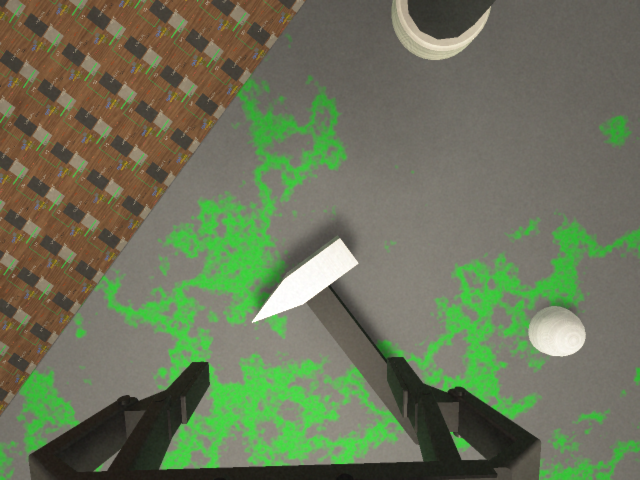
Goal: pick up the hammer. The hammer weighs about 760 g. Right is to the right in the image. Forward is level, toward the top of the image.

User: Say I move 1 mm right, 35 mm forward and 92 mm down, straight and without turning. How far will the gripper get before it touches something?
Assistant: All the way

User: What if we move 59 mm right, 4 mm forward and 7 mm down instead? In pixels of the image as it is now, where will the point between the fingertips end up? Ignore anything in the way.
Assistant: [404, 356]

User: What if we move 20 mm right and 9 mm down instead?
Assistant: [334, 362]

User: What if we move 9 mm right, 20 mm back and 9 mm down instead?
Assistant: [315, 396]

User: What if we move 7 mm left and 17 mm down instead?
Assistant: [288, 355]

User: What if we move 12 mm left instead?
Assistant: [277, 371]

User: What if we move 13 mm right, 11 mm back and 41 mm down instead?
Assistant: [320, 353]

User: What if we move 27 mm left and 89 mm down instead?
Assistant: [272, 313]

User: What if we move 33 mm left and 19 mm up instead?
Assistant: [225, 392]
